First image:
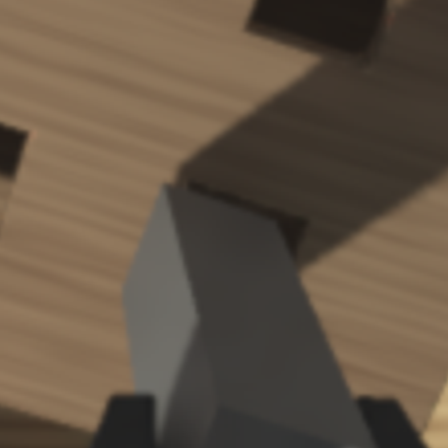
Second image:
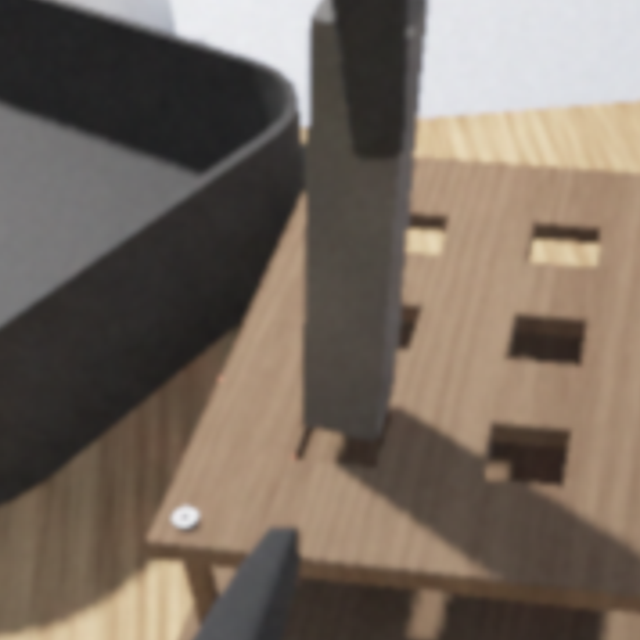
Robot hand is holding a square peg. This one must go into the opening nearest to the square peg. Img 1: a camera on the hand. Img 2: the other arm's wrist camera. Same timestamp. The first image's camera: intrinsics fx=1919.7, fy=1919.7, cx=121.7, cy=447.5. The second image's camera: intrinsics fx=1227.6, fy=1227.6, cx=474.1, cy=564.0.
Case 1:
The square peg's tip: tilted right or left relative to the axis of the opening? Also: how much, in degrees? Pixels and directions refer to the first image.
left, 3 degrees
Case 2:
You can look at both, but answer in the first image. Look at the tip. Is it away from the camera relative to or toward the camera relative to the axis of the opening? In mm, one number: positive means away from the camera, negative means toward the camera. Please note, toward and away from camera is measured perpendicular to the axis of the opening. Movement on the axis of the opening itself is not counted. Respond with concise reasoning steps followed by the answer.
The first image: tip at [197, 256], opening at [227, 258]
The second image: tip at [348, 409], opening at [343, 435]
Let g be the gap along the axis, d the offset away from the first image's camera, and s the offset to the right in the first image
s ≈ -3.4 mm
In the first image it looks -0.6 mm out along the axis: 0.39 g + 0.92 d + 0.02 s = -0.6
In the second image it looks 4.6 mm out along the axis: 0.75 g - 0.09 d - 0.65 s = 4.6
Solving: g = 3.0 mm, d = -1.8 mm
=> -1.8
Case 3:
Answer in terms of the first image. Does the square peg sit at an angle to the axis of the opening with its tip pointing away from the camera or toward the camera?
away
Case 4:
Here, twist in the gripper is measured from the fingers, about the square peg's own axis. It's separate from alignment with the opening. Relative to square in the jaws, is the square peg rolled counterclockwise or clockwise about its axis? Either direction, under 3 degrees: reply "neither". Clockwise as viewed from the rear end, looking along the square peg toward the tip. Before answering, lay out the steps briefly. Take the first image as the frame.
Across its tip, its midline runs from [141, 236] to [252, 275]
Square in the fingers, that would run from [138, 256] to [257, 256]
So it's rolled about 19° clockwise
=> clockwise
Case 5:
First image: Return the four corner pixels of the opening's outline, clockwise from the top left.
[189, 183], [308, 221], [263, 330], [148, 294]
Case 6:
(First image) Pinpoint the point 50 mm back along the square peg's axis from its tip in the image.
[239, 405]
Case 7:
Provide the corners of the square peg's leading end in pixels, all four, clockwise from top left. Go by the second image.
[321, 377], [393, 392], [376, 442], [301, 425]
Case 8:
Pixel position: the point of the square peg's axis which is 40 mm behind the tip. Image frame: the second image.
[359, 218]
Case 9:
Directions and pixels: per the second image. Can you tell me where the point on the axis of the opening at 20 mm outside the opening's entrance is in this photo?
[333, 346]
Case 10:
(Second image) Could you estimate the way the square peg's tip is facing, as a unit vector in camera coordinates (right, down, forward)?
[-0.12, 0.65, 0.75]
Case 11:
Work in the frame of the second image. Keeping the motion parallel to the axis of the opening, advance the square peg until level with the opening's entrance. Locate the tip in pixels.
[349, 421]
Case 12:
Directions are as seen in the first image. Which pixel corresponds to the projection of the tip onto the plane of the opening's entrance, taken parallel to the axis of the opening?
[196, 246]
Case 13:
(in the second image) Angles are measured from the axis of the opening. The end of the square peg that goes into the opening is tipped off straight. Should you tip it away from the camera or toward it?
toward
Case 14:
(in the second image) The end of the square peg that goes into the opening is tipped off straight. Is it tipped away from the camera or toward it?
away
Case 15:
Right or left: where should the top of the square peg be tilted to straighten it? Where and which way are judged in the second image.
left
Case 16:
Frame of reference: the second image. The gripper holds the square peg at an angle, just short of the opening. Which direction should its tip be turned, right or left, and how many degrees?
Right, 7 degrees
